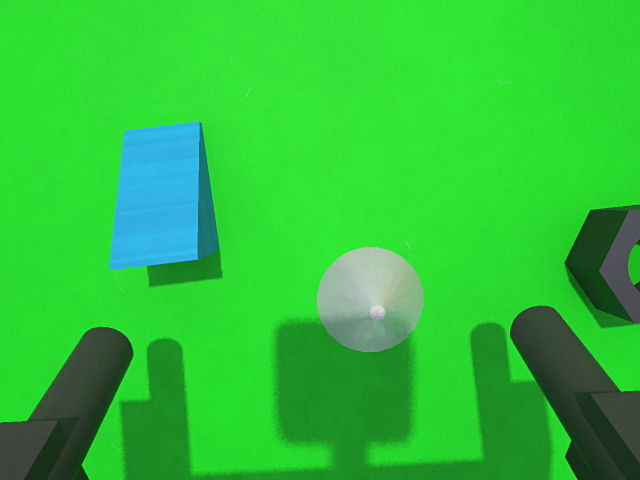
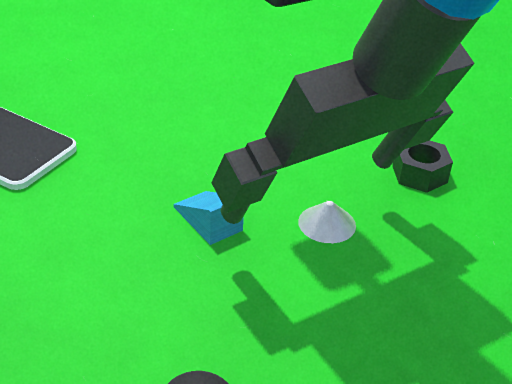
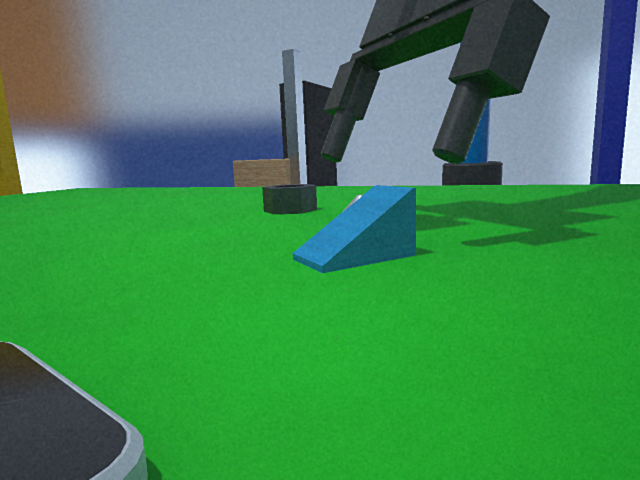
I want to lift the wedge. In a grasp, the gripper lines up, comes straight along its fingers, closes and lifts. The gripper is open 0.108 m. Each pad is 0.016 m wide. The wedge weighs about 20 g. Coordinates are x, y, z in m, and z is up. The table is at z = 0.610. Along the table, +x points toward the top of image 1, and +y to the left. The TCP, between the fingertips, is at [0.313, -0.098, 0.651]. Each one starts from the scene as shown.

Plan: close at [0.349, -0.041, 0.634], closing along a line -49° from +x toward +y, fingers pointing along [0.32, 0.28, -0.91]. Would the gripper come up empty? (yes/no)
yes

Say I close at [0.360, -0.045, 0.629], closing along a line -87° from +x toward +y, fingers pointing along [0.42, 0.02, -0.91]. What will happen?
It slips out as the fingers close.

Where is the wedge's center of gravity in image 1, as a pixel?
[167, 208]
